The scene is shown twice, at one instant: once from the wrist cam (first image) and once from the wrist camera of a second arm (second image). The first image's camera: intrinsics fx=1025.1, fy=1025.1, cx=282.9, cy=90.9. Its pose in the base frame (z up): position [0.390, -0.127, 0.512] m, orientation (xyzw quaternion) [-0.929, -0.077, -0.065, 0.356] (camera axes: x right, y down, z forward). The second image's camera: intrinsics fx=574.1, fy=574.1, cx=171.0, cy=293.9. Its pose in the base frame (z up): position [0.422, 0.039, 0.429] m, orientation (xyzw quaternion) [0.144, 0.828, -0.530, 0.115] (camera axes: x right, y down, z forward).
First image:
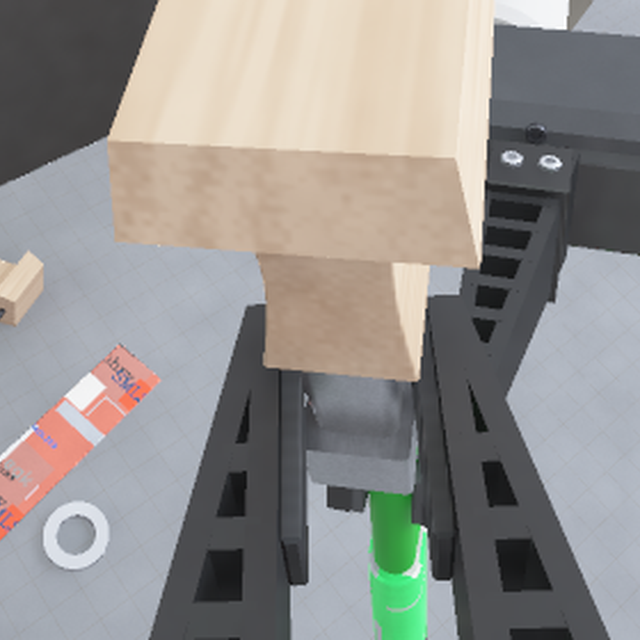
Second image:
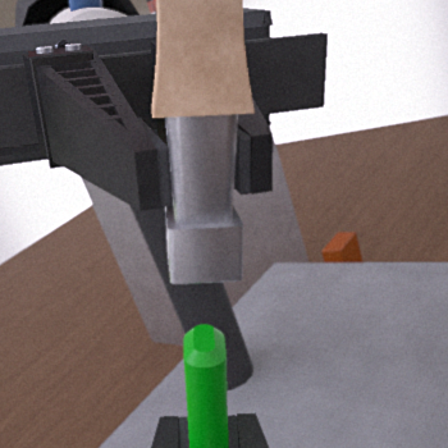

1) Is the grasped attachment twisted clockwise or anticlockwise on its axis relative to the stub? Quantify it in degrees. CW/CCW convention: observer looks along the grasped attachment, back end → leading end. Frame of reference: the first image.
4° anticlockwise
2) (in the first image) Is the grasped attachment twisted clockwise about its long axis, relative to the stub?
No
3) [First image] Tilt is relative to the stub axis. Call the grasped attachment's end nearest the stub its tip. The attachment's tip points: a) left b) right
b
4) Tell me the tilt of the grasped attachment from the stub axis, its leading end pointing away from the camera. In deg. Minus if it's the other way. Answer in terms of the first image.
4
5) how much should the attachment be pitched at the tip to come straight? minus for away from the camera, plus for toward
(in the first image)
+4°
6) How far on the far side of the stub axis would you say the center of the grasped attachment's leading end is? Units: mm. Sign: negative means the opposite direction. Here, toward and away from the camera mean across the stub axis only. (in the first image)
-12.3
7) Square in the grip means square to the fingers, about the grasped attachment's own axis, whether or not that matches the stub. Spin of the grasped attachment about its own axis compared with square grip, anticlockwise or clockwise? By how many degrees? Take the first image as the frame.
11° clockwise
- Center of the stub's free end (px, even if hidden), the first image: (390, 372)
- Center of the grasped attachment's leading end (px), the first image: (369, 418)
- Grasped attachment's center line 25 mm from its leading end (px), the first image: (353, 322)
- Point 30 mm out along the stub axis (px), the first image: (385, 245)
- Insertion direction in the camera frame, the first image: [0.09, 0.73, 0.68]
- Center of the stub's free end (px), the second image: (203, 337)
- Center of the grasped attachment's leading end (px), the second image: (202, 265)
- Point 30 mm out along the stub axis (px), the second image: (196, 179)
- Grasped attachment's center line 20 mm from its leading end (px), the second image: (200, 162)
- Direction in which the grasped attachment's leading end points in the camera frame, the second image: [0.04, 0.92, 0.40]
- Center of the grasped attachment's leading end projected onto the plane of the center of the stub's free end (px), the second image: (204, 304)
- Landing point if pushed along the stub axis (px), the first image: (371, 451)
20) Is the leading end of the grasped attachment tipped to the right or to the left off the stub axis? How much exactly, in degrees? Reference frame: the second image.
1° left
